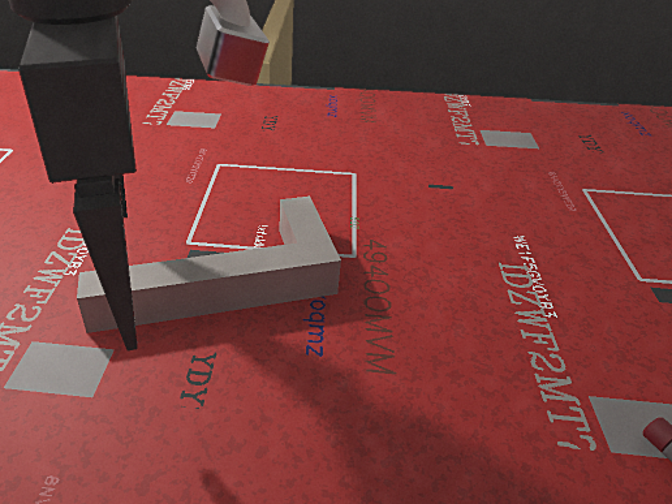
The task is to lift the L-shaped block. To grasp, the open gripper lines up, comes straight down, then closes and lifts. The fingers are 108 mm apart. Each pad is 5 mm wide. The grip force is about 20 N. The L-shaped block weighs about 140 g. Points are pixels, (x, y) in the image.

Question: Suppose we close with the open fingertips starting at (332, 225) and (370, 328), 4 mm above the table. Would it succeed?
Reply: No
